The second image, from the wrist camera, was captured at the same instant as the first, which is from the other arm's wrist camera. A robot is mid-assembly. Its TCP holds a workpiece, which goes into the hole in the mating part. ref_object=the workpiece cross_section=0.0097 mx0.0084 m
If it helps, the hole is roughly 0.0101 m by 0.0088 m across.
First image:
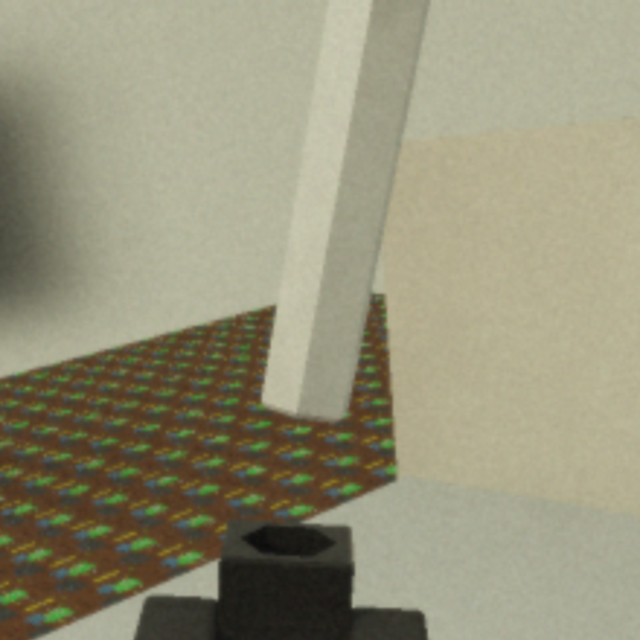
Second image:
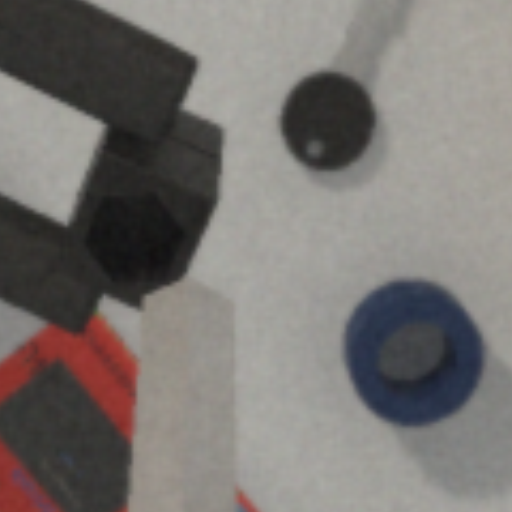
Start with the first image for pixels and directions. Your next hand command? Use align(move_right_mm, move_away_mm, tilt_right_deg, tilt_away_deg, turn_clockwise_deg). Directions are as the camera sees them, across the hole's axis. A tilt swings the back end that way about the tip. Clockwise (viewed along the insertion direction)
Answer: align(-0.8, -6.5, -7, -5, 20)
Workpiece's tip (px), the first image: [303, 413]
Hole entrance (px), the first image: [288, 540]
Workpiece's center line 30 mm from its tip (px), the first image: [364, 86]
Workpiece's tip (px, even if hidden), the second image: [187, 319]
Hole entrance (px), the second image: [134, 239]
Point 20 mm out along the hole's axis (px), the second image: [118, 319]
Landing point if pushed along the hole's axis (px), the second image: [192, 273]
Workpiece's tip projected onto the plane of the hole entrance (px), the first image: [297, 520]
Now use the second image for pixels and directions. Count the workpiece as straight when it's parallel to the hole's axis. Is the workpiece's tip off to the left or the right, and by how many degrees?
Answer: The left, 2.7°
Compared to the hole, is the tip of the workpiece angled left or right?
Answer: Left.
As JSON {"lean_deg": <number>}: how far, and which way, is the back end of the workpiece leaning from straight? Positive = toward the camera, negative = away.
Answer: {"lean_deg": -8.4}
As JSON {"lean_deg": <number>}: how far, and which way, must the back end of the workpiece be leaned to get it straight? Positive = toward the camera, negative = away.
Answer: {"lean_deg": 8.4}
